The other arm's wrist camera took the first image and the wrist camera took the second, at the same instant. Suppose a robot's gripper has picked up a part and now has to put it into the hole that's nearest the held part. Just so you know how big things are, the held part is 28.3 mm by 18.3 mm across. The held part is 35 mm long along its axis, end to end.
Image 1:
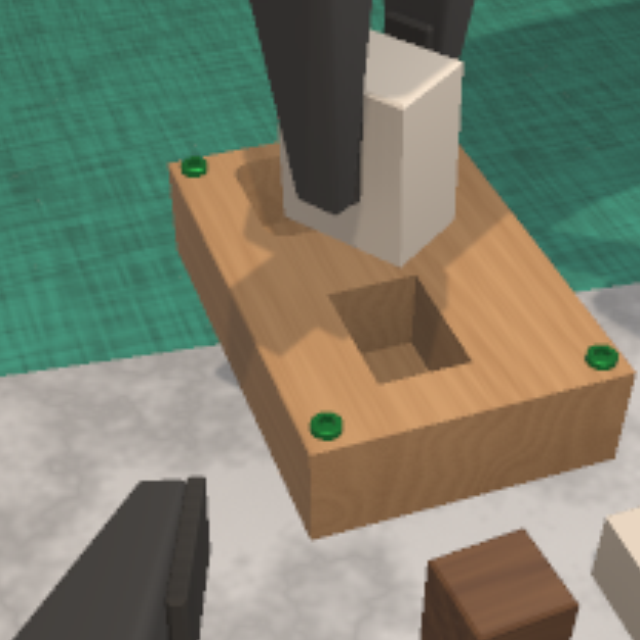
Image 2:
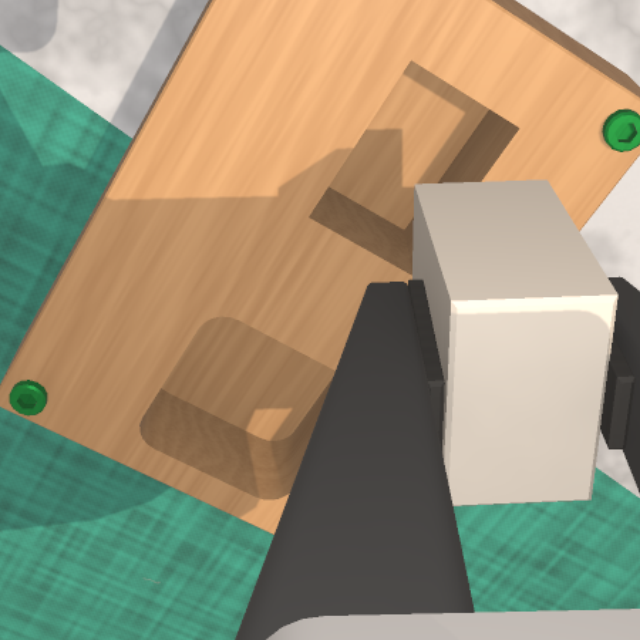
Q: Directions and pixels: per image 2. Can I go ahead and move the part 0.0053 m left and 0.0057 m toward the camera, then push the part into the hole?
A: No. Roll the part 33° clockwise, as seen from its back end. Then make that move, and push it straight in.
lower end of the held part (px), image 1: [368, 220]
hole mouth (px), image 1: [397, 327]
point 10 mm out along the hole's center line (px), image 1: [400, 291]
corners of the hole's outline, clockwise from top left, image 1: [327, 294], [415, 274], [472, 361], [378, 384]
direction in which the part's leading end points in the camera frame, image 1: [0.04, 0.65, 0.76]
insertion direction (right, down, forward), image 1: [0.00, 0.66, 0.75]
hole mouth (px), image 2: [412, 173]
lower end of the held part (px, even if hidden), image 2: [475, 272]
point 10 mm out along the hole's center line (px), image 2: [417, 195]
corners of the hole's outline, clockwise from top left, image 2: [411, 60], [520, 128], [413, 276], [308, 217]
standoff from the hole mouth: 0.0300 m
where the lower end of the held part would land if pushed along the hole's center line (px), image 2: [450, 195]
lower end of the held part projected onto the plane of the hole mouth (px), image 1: [365, 335]
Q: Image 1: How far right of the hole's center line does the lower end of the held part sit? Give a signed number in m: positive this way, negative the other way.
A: -0.0070
